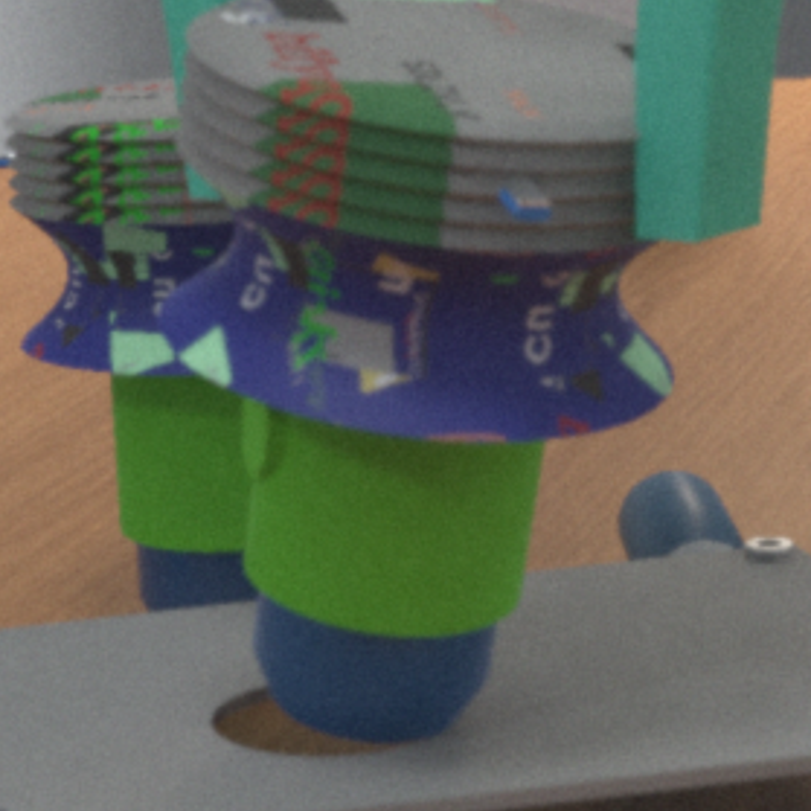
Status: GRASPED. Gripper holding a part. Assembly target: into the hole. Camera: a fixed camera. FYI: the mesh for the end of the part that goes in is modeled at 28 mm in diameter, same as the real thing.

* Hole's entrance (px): (334, 714)
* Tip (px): (364, 699)
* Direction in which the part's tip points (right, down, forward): [-0.08, 0.90, 0.42]
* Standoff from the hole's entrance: 2.5 mm
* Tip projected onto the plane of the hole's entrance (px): (365, 719)
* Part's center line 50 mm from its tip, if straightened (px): (346, 282)

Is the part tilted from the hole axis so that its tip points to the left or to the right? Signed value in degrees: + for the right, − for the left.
-9

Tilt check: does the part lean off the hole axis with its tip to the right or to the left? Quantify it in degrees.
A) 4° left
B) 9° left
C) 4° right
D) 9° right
B

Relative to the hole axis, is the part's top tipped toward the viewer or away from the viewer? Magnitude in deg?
Toward, 8°

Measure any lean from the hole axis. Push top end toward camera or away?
away

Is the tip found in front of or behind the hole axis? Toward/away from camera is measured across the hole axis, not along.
In front

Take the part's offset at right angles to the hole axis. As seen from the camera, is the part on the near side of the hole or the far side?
near
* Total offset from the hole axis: 4.2 mm
